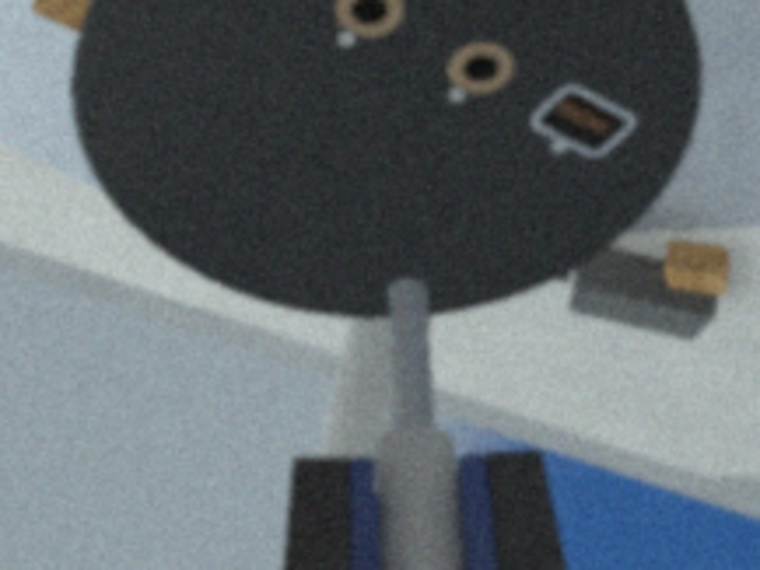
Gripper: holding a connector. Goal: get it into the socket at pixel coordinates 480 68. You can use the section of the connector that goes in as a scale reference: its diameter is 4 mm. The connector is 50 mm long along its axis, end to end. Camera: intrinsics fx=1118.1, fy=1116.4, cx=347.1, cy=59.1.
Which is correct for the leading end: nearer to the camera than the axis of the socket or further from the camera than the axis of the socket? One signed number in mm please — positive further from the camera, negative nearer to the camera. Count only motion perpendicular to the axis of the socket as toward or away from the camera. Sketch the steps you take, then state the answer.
Leading end at (407,285), socket at (480,68)
Gap along the axis ≈ 32.5 mm
Pushed straight in, it lands at (397,87)
Its miss has a component of 11.9 px further from the camera
Scale that way ≈ 5.8 px/mm
Offset = 11.9 / 5.8 = 2.1 mm
So: 2.1
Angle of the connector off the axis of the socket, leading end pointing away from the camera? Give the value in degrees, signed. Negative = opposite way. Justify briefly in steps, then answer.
Leading end at (407,285)
20 mm back along its center line: (416,463)
If it were straight, that would be at (416,453)
The difference has a component of 11.7 px further from the camera
At about 5.66 px/mm, that's 11.7 / 5.66 = 2.1 mm
Its back end leans asin(2.1 / 20) = 6° that way, so its leading end points nearer to the camera
So: -6
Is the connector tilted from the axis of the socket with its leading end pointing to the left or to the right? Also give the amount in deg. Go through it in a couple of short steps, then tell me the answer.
Leading end at (407,285)
20 mm back along its center line: (416,463)
If it were straight, that would be at (416,453)
The difference has a component of 1.2 px to the left
At about 10.48 px/mm, that's 1.2 / 10.48 = 0.1 mm
Its back end leans asin(0.1 / 20) = 0° that way
So: 0 deg
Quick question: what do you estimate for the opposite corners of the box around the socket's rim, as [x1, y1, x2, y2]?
[462, 54, 499, 82]
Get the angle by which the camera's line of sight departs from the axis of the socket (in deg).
41
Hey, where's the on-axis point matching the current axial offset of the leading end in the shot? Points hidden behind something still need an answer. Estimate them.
(508,265)
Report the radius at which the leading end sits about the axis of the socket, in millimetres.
11.2
